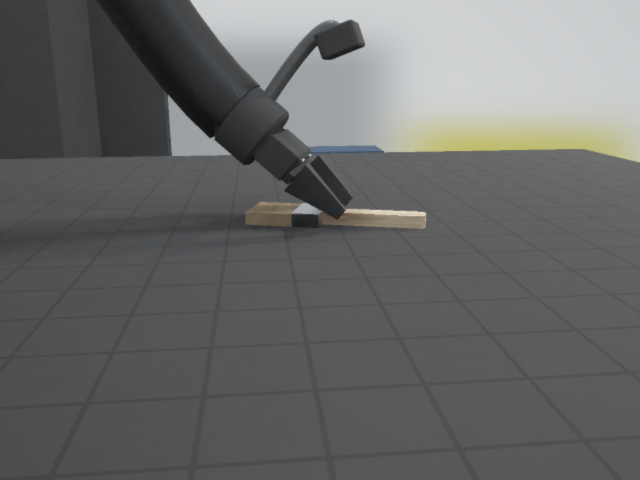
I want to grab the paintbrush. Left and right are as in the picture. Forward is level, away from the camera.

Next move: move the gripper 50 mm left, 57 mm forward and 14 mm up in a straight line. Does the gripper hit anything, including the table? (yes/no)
no
